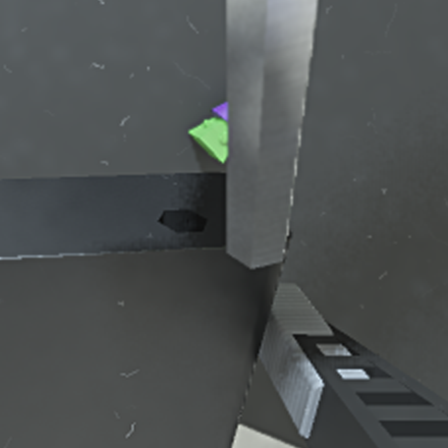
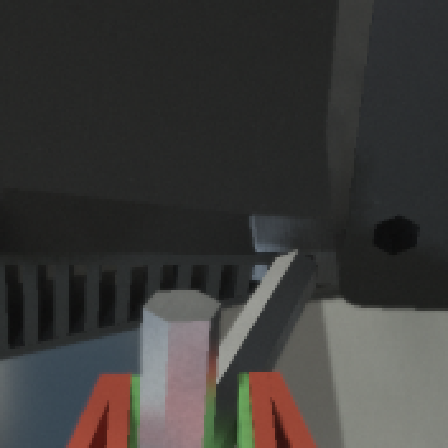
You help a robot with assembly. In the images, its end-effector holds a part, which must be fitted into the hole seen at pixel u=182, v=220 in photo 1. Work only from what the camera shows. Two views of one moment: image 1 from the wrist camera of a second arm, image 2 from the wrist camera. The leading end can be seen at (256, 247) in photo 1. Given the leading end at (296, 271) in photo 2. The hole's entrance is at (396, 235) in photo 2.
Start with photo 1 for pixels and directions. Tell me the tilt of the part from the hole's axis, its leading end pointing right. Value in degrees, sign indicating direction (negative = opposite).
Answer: 8

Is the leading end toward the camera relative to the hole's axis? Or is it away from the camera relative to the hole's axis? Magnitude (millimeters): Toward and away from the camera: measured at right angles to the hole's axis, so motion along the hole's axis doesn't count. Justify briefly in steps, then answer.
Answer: Photo 1: leading end at (256, 247), hole at (182, 220)
Photo 2: leading end at (296, 271), hole at (396, 235)
Let g be the gap along the axis, d the offset away from photo 1's camera, and s the offset to the right in photo 1
s ≈ 12.4 mm
In photo 1 it looks -2.5 mm out along the axis: 0.88 g + 0.48 d - 0.03 s = -2.5
In photo 2 it looks -19.2 mm across the axis (right is positive): 0.77 d - 0.64 s = -19.2
Solving: g = 5.6 mm, d = -14.6 mm
So: Toward, 14.6 mm

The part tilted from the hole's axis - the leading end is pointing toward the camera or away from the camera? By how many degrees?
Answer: Away, 20°

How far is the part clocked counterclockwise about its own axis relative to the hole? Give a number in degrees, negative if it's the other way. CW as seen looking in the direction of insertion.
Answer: 0

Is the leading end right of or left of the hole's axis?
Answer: Right

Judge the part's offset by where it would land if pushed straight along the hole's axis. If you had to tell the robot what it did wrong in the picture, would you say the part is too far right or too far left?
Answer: I'd say it's too far right.
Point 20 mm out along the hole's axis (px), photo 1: (198, 115)
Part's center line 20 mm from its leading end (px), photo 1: (263, 143)
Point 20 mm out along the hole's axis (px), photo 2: (407, 304)
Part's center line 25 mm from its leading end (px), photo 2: (264, 327)
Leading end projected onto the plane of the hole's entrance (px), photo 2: (296, 252)
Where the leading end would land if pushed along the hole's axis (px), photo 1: (249, 278)
